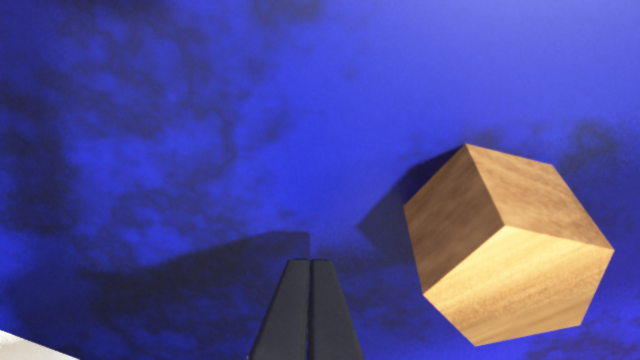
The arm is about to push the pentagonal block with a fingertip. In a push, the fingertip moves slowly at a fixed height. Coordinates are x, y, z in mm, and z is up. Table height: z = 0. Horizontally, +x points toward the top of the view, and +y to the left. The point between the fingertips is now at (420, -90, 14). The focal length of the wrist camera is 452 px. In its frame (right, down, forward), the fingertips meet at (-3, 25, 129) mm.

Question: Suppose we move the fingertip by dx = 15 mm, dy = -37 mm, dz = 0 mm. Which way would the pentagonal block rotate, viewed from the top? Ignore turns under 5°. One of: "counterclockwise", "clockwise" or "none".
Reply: clockwise

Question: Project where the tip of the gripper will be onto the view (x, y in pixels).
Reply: (450, 230)

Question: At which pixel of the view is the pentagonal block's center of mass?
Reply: (496, 243)

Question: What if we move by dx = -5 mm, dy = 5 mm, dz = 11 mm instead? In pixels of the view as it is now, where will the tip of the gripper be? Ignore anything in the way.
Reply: (288, 313)

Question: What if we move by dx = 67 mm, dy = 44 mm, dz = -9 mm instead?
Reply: (102, 17)
